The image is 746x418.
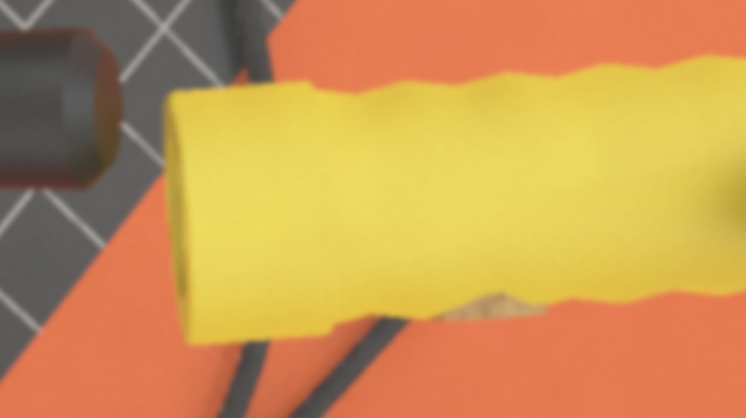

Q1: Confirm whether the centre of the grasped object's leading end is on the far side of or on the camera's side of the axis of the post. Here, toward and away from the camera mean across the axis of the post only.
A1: far side
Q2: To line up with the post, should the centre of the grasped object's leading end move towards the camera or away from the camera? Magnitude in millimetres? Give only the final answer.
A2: 6 mm towards
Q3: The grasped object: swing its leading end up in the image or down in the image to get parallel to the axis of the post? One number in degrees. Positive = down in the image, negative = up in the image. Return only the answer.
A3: -5
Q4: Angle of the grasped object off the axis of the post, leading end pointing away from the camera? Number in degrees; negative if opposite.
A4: -16
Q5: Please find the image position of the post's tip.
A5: (108, 108)
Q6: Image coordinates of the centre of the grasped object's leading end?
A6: (175, 219)
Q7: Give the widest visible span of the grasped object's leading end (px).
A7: 252
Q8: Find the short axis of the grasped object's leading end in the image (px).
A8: 19
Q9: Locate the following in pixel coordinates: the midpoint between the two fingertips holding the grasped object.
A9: (732, 177)
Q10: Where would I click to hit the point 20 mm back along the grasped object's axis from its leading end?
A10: (398, 201)
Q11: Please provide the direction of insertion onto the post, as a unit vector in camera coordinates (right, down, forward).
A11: [-0.95, -0.02, 0.30]
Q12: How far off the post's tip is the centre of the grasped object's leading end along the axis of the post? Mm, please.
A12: 5 mm
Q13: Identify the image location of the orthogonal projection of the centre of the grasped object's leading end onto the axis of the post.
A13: (163, 107)
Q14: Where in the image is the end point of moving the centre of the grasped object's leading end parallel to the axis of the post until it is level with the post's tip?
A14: (124, 219)
